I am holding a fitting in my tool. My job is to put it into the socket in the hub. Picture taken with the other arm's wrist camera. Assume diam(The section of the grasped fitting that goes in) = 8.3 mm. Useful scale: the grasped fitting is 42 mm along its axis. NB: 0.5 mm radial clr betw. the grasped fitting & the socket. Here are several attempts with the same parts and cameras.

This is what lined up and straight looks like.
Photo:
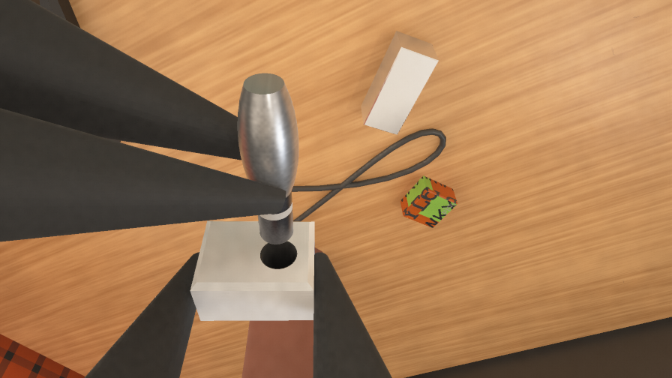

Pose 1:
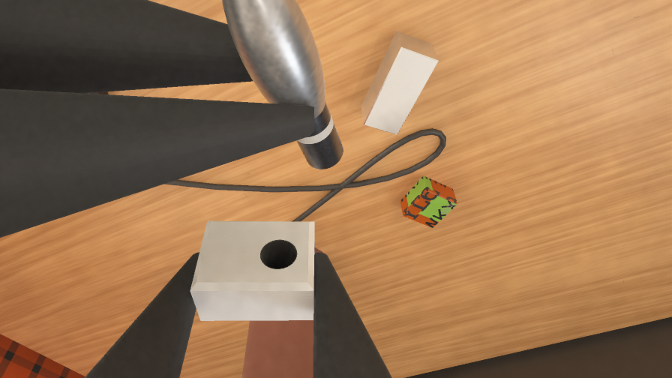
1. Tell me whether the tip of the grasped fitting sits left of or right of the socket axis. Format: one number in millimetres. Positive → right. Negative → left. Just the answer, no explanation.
+12
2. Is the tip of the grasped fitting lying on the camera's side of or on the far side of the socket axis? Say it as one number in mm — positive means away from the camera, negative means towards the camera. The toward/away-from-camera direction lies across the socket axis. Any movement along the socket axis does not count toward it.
+1
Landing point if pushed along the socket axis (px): (322, 249)

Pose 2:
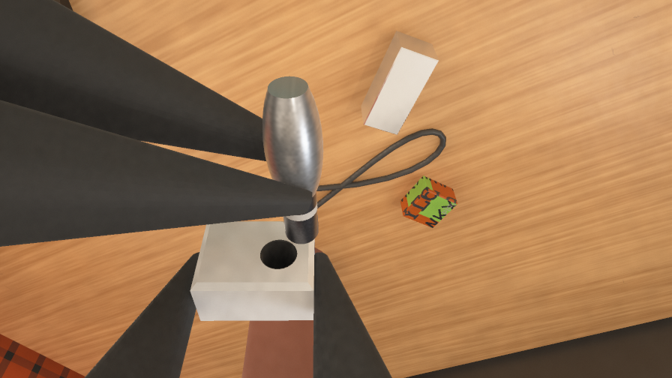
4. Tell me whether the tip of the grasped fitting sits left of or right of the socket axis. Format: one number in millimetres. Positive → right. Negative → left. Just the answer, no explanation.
+6
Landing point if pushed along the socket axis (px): (302, 252)

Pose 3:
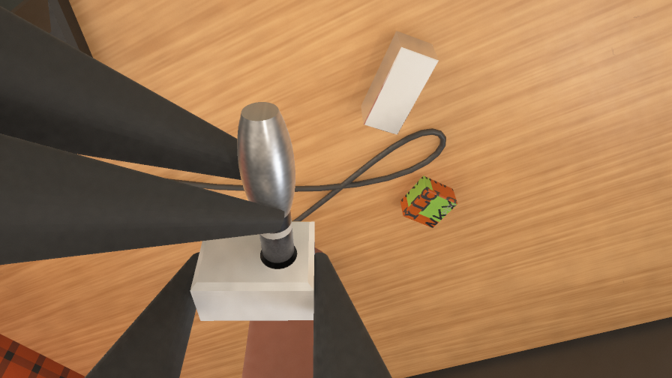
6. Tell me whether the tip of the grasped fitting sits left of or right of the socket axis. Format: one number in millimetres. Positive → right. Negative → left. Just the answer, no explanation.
0
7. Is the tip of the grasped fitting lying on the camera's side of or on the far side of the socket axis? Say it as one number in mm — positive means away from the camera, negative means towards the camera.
0
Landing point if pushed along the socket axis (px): (278, 254)

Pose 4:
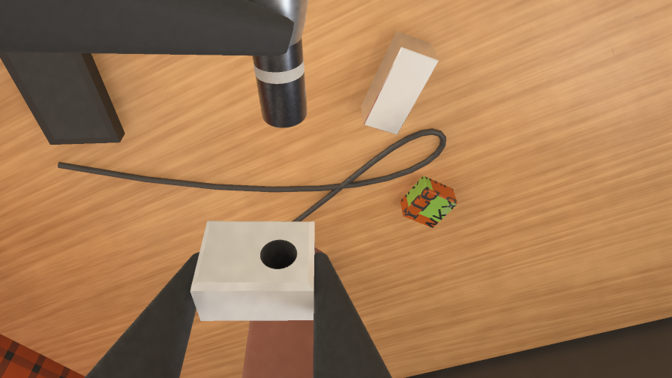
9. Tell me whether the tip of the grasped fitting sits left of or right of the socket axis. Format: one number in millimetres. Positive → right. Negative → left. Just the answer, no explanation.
+3
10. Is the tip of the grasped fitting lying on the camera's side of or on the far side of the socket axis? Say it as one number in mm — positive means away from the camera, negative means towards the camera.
-4
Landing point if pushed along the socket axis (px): (292, 265)

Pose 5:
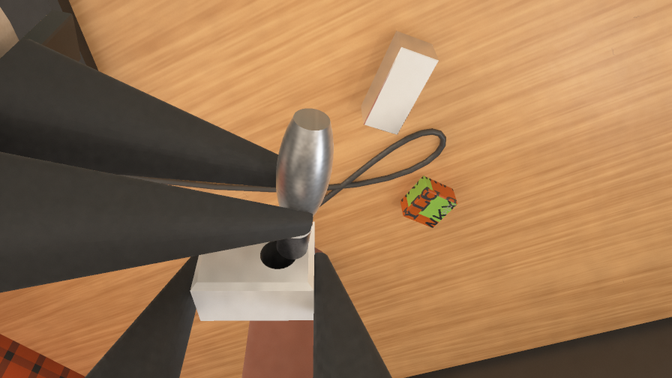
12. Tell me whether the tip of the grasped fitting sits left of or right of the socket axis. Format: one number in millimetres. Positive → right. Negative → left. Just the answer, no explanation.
+4
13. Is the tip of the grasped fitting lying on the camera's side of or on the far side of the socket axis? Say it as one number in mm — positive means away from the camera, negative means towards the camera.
+1
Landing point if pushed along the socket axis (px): (292, 248)

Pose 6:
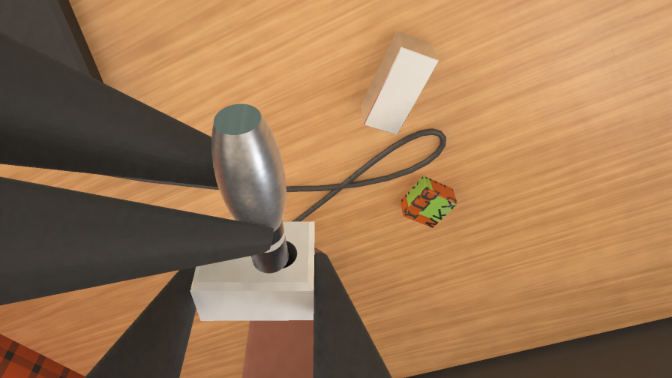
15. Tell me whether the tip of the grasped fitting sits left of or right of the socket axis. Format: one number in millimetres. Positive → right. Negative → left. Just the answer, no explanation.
-2
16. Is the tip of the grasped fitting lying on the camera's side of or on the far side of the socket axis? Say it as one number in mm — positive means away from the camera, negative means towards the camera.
-9
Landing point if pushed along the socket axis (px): (273, 285)

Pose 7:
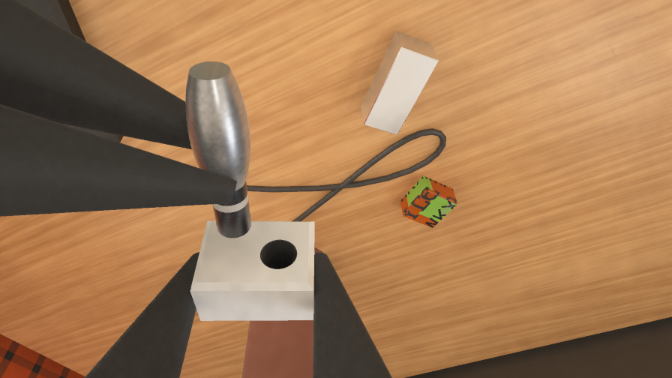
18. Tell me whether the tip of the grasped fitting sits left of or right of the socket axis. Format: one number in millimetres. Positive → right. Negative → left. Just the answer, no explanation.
-10
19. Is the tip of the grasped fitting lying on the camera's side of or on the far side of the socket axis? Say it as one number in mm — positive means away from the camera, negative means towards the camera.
+3
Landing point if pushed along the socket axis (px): (239, 251)
